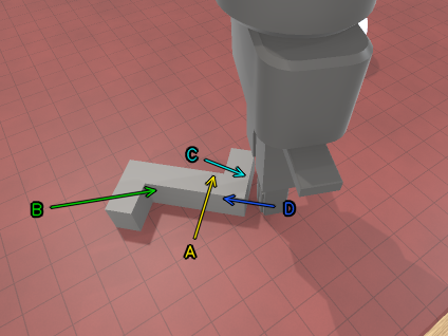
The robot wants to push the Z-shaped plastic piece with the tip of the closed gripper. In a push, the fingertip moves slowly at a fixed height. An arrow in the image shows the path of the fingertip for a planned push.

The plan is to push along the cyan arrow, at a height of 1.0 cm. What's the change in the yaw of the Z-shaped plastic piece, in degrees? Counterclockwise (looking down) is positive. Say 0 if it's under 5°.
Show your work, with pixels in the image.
The push goes from (205, 159) to (243, 175).
In the image, it goes mostly right.
The center of mass is at (187, 188).
The push's line passes above the center of mass.
Pushing right, above the center of mass, turns it clockwise.
Answer: -15
